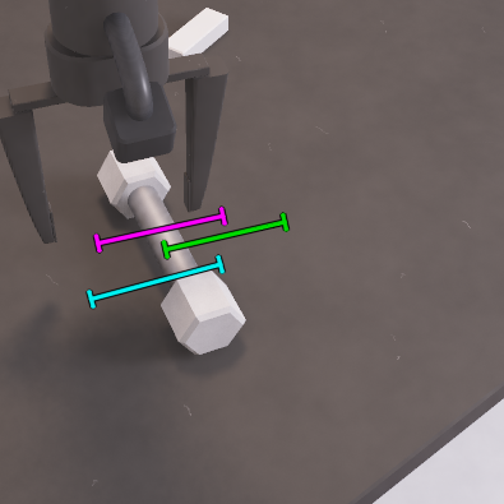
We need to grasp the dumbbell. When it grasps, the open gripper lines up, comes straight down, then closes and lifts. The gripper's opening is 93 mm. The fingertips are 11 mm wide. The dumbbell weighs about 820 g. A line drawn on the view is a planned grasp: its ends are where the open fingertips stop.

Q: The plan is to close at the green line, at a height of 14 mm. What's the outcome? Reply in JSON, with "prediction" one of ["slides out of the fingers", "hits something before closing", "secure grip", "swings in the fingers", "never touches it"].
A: {"prediction": "hits something before closing"}
